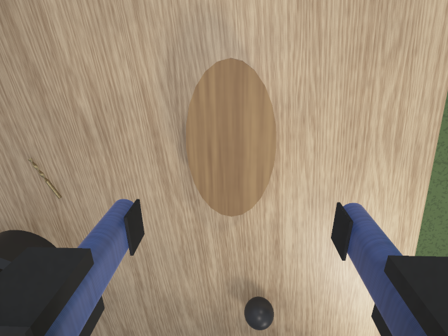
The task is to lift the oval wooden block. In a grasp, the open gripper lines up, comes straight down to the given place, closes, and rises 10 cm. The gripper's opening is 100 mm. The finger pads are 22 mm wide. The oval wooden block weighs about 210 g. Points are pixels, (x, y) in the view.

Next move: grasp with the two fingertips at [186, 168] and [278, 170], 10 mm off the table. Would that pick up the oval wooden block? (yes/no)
yes
